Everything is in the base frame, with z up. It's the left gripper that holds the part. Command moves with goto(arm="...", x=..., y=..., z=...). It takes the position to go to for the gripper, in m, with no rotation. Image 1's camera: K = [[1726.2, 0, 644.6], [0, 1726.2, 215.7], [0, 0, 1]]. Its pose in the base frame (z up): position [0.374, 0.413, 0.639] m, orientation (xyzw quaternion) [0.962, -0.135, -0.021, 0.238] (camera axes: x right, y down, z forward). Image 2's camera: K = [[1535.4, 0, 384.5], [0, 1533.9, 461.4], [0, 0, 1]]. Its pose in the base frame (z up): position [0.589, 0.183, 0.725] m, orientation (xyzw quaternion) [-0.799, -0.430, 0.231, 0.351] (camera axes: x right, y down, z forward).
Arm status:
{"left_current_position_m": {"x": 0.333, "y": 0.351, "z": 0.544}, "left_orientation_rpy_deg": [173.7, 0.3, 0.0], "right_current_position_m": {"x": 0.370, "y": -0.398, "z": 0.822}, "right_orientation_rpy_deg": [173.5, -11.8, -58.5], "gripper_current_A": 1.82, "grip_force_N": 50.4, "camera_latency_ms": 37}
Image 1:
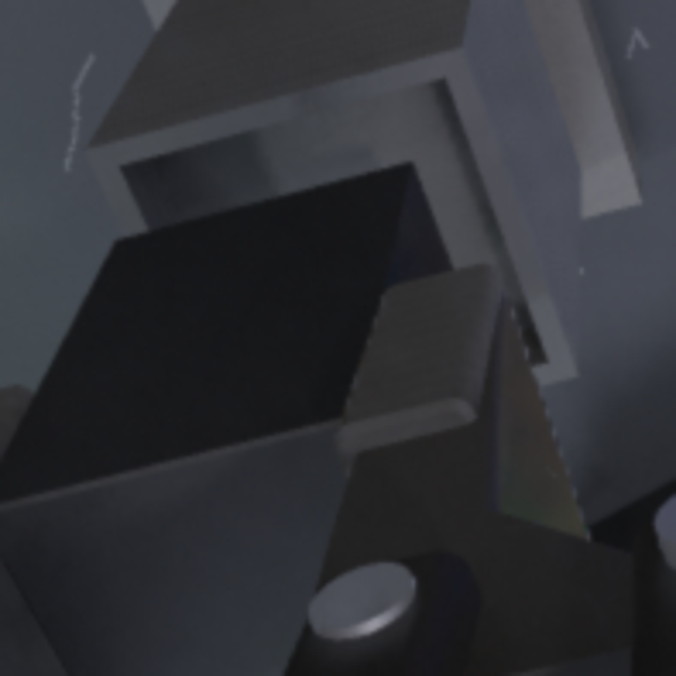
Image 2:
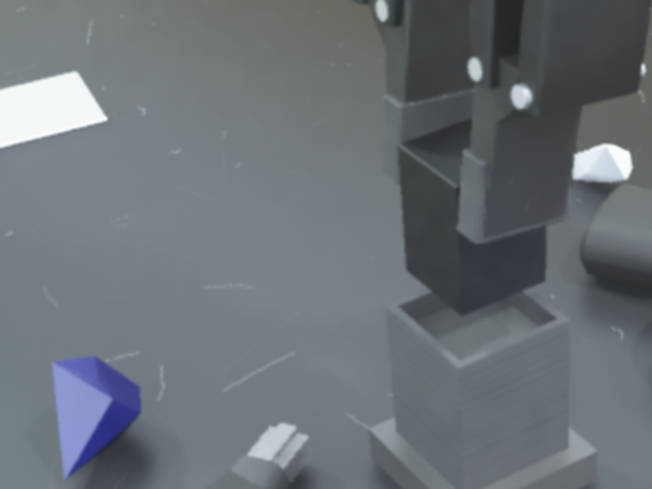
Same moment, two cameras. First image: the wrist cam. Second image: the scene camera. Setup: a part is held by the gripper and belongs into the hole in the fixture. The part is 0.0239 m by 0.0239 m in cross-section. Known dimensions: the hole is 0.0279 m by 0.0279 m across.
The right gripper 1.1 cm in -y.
goto(arm="right", x=0.370, y=-0.409, z=0.822)
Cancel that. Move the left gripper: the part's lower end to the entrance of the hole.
goto(arm="left", x=0.333, y=0.351, z=0.534)
